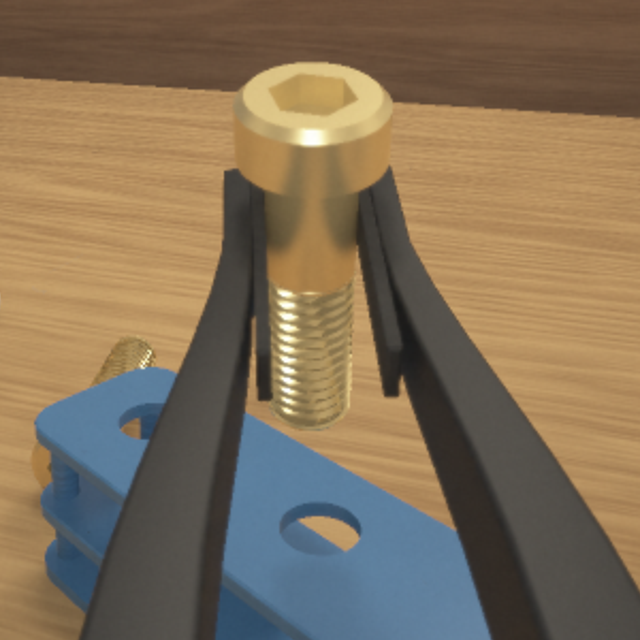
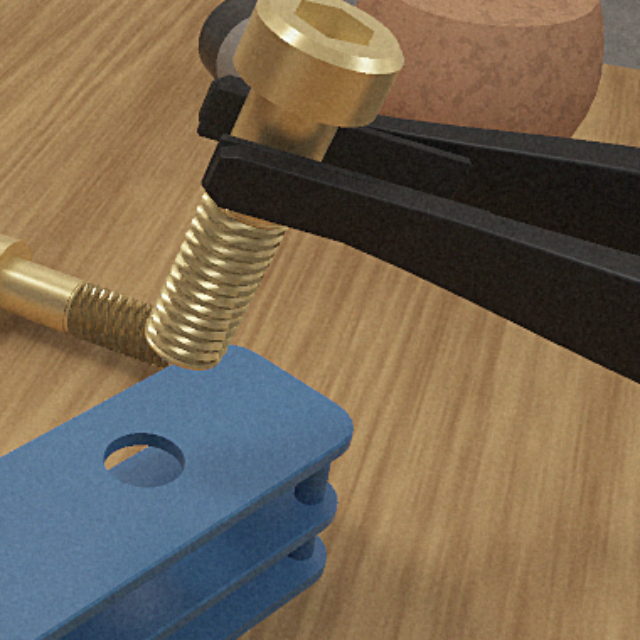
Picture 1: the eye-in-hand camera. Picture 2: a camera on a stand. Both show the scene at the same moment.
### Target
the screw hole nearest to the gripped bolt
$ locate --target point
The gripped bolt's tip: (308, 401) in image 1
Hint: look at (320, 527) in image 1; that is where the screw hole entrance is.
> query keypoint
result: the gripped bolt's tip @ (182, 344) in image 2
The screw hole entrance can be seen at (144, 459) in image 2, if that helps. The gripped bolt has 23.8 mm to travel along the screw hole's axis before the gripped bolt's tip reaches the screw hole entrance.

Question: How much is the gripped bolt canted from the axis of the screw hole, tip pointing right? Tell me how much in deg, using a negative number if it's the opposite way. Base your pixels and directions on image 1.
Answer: -1
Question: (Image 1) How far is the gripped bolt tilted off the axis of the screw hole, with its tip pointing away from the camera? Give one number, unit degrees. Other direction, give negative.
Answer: 16
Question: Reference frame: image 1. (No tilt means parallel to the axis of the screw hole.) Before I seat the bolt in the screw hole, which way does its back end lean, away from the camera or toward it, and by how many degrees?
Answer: Toward the camera, by 16 degrees.
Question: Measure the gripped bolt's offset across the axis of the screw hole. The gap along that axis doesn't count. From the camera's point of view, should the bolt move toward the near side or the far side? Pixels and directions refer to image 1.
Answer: Toward the far side.
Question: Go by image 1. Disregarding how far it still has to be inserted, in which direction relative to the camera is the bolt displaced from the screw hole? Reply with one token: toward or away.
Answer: toward
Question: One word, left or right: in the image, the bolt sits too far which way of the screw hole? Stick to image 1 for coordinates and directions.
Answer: left
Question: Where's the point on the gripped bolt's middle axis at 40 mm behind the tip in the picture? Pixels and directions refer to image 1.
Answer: (311, 165)
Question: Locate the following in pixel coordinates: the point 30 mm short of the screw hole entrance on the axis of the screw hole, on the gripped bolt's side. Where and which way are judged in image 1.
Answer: (321, 348)
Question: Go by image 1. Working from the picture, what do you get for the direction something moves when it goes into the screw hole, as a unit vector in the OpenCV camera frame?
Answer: [0.02, 0.97, 0.25]
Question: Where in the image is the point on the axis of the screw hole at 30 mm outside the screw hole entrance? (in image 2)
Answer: (157, 298)
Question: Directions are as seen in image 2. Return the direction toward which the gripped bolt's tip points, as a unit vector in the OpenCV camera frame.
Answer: [-0.29, 0.73, 0.62]
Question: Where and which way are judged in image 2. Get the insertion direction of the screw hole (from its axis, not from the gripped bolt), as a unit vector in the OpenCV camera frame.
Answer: [-0.01, 0.78, 0.62]
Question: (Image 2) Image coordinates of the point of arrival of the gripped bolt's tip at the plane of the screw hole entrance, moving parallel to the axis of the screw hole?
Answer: (170, 470)
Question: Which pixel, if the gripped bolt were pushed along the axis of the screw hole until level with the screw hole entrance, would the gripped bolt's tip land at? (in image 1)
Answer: (307, 545)
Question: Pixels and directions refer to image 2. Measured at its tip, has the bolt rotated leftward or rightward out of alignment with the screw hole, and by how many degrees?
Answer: Leftward, 16°
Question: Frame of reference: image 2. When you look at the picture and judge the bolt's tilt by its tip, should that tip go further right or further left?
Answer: The tip should go further right.
